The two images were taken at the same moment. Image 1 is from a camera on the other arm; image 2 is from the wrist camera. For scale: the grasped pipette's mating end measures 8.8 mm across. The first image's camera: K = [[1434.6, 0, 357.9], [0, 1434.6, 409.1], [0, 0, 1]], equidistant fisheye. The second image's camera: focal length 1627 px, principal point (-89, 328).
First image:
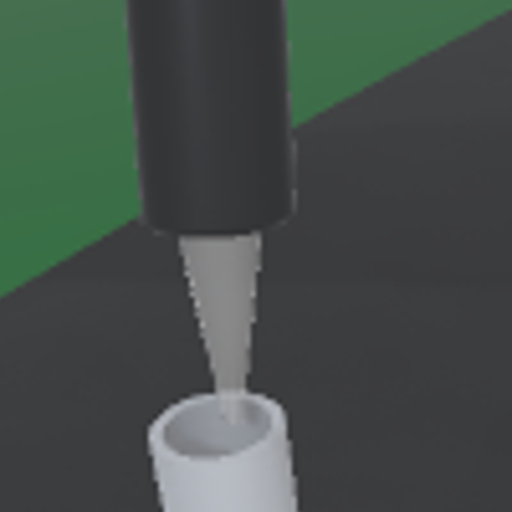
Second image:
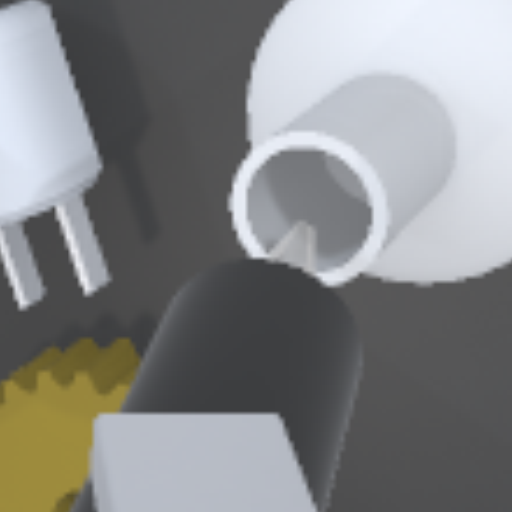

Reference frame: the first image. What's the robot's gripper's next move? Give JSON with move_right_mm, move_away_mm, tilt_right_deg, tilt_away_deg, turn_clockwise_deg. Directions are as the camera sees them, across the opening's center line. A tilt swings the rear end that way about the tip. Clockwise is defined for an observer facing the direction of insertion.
{"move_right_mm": -1.8, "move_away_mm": 0.0, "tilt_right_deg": -5, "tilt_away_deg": -11, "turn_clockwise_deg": 0}
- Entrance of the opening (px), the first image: (216, 427)
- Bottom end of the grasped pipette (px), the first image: (233, 422)
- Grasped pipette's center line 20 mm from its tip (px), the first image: (220, 236)
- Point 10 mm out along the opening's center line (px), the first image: (203, 344)
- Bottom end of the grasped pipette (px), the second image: (303, 230)
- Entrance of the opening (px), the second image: (307, 210)
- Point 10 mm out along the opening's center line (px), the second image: (267, 245)
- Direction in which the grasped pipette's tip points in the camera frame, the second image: [0.35, -0.46, 0.81]
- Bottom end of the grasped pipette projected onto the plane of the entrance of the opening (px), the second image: (304, 229)
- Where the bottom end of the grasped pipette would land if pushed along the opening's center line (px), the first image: (234, 424)

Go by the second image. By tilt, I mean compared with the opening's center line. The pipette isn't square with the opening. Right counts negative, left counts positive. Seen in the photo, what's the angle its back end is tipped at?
-11°

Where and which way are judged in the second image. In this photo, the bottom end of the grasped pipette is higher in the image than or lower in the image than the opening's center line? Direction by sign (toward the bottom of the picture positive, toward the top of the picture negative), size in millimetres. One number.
1.8

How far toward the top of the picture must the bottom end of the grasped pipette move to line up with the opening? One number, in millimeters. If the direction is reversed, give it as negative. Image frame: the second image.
1.8
